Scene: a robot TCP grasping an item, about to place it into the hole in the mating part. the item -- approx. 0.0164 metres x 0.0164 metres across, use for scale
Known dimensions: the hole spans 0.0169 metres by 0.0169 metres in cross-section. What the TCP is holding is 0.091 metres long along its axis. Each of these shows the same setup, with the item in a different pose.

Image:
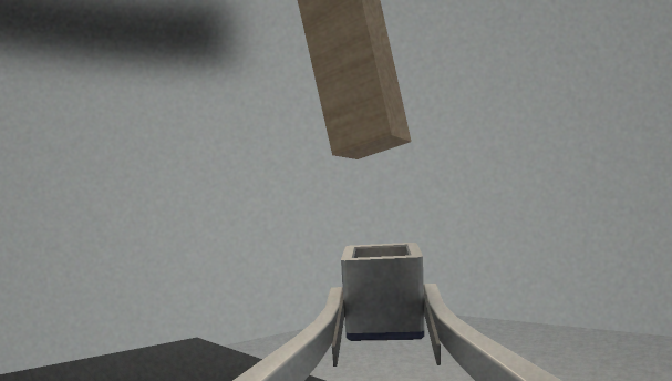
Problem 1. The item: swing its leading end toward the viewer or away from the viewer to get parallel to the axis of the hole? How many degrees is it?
Away, 10°
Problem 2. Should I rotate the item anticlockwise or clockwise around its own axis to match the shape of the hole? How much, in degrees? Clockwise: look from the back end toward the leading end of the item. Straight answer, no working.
Anticlockwise, 20°

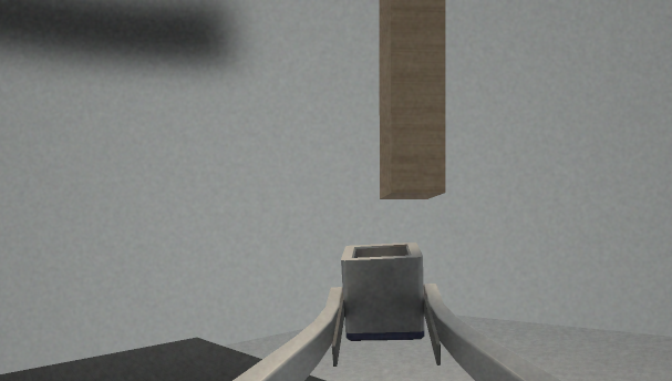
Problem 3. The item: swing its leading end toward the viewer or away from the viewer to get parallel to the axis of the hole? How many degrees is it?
Away, 11°
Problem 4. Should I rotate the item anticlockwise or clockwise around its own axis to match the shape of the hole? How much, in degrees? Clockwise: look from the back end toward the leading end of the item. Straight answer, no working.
Clockwise, 12°

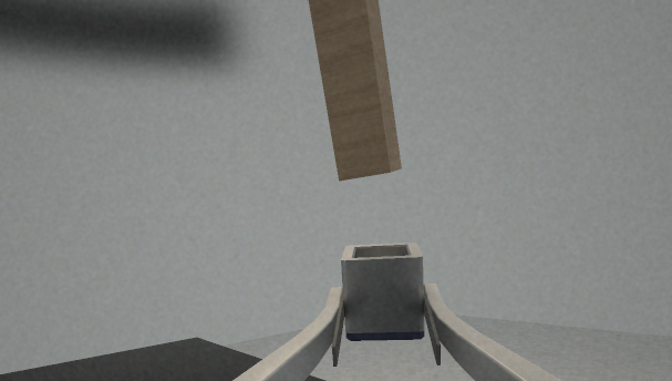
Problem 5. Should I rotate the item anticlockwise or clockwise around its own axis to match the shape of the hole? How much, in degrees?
Anticlockwise, 15°

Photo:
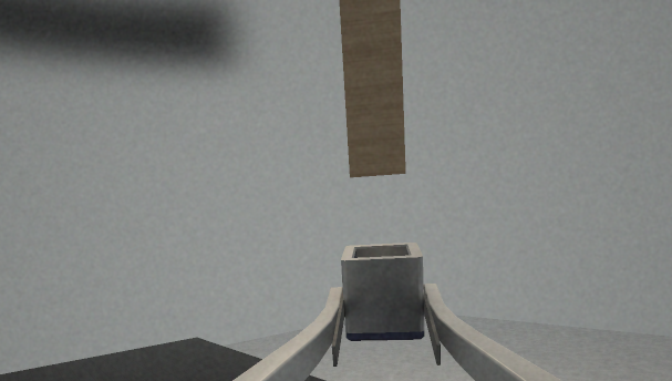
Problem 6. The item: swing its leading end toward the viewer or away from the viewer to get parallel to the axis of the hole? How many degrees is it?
0°
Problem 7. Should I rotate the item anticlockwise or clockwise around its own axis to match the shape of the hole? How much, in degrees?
0°

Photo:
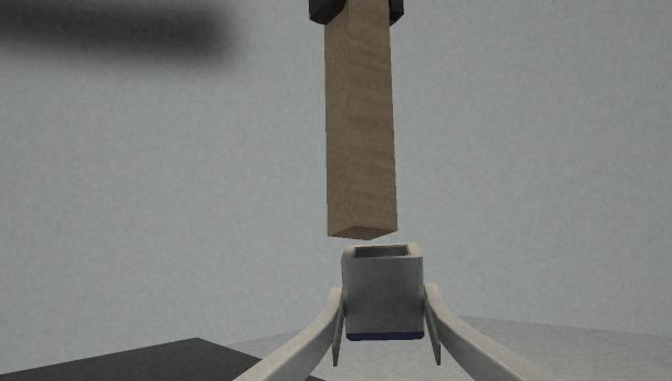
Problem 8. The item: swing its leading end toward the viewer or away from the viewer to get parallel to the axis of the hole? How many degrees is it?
Away, 22°

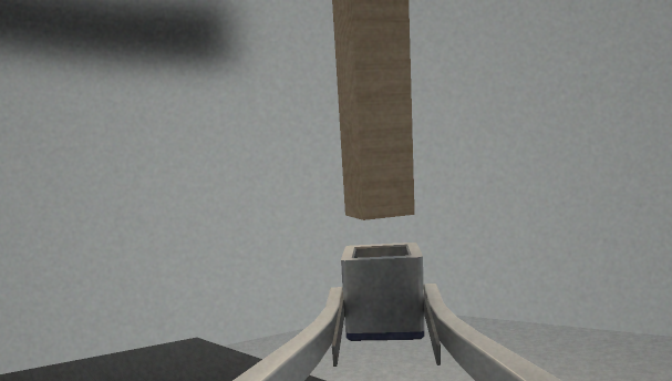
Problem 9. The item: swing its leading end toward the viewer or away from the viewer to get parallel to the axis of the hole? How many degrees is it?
0°
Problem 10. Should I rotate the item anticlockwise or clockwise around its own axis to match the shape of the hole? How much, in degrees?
Clockwise, 23°

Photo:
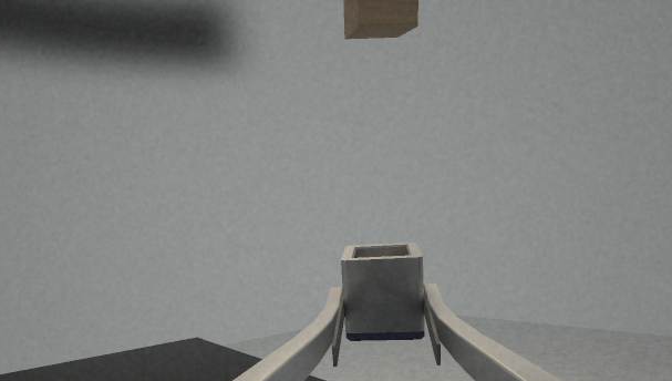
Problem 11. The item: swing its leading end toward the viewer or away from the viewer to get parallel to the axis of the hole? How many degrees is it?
Toward, 5°
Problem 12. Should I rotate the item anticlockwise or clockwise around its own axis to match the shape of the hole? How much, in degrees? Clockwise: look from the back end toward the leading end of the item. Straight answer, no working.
Clockwise, 16°
